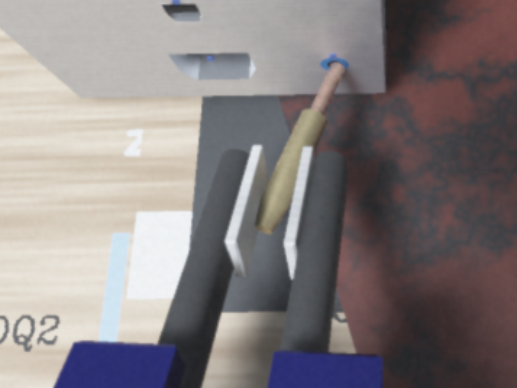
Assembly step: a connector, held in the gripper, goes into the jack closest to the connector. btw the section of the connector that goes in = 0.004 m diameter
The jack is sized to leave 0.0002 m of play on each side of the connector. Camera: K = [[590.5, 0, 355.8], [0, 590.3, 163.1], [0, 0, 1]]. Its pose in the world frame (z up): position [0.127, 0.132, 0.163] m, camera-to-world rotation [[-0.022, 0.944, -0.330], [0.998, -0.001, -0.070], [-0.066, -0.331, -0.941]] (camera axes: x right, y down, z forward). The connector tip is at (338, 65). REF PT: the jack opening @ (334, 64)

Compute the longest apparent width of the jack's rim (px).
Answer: 16 px
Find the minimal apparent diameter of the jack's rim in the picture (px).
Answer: 8 px
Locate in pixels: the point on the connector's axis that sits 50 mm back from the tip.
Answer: (265, 224)
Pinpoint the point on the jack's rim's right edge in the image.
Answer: (342, 64)
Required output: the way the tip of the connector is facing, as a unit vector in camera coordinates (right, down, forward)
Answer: [0.34, -0.83, 0.43]
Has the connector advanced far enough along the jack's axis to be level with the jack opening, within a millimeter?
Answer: Yes
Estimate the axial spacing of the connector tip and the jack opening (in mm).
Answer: 0.6 mm
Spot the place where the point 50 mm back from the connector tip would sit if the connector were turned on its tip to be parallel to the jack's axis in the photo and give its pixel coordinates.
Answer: (334, 243)
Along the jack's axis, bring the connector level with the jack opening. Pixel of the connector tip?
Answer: (338, 63)
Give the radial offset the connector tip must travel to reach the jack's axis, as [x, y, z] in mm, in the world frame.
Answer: [0.0, -1.2, -0.5]
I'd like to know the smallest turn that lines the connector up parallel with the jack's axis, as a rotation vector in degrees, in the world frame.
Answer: [0, 9, 19]
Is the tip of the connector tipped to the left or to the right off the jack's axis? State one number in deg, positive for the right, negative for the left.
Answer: +20
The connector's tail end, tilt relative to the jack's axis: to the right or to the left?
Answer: Left
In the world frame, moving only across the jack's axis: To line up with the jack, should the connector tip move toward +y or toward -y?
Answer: -y
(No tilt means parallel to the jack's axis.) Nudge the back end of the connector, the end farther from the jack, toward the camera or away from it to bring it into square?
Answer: Away from it
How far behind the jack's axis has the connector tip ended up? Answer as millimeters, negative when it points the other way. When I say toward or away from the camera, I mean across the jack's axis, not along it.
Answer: -0.7
